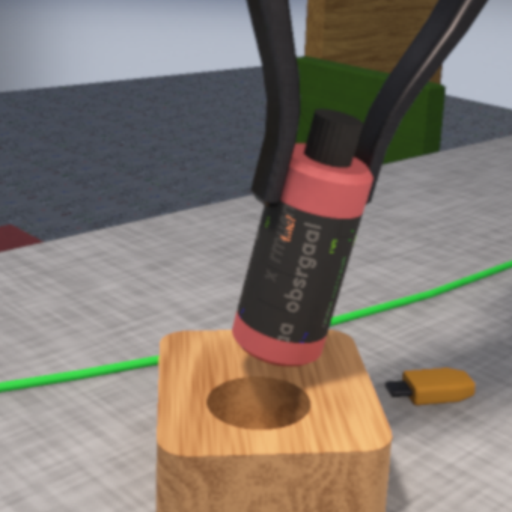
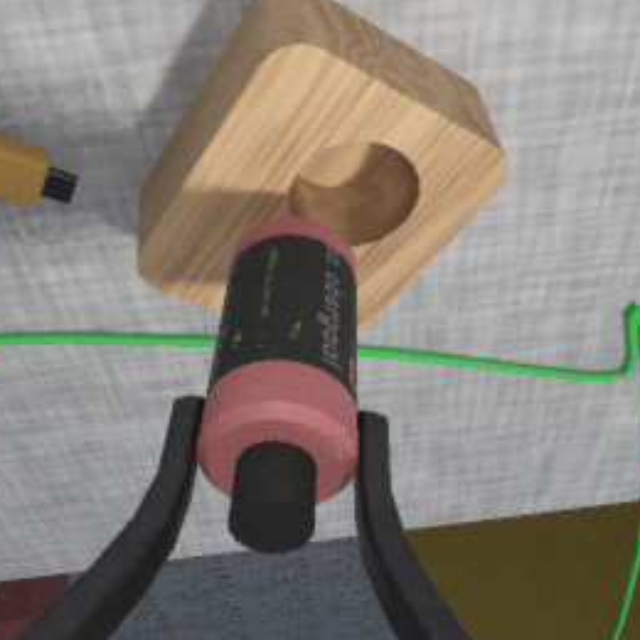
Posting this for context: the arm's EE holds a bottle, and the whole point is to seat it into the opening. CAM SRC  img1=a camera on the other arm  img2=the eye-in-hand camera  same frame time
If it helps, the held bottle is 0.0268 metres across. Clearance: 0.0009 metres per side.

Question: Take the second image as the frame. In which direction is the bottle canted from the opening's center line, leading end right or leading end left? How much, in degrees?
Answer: Right, 6°
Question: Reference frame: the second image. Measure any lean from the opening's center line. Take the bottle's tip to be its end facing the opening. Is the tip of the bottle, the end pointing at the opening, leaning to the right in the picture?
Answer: Yes
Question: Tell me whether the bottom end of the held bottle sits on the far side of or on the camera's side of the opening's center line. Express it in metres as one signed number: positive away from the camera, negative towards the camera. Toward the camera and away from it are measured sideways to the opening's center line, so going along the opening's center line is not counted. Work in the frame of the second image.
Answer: 0.0086
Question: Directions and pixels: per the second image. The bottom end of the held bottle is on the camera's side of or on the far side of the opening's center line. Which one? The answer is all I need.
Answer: Far side
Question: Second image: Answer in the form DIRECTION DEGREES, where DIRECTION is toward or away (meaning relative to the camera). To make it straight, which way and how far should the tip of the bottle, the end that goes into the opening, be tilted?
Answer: toward 9
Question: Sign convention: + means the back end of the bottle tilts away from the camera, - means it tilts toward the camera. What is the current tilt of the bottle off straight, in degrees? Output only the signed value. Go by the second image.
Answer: -9
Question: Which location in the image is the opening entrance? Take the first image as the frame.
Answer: (258, 401)
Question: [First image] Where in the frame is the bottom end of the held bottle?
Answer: (275, 345)
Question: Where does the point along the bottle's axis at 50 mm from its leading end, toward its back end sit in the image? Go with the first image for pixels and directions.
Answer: (319, 186)
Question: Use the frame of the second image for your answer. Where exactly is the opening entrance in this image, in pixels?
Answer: (354, 196)
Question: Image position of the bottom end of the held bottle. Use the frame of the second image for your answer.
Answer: (294, 264)
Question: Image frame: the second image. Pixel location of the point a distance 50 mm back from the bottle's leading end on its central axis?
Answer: (279, 432)
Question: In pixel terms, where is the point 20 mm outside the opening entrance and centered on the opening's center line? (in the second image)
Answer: (367, 260)
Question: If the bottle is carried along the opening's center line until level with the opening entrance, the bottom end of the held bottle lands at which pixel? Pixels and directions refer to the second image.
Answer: (291, 238)
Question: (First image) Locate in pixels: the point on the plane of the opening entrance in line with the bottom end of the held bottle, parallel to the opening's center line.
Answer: (274, 372)
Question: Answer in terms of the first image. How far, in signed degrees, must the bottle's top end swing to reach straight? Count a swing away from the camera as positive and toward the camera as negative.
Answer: +2°
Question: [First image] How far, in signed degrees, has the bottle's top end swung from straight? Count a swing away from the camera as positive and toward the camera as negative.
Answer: -2°
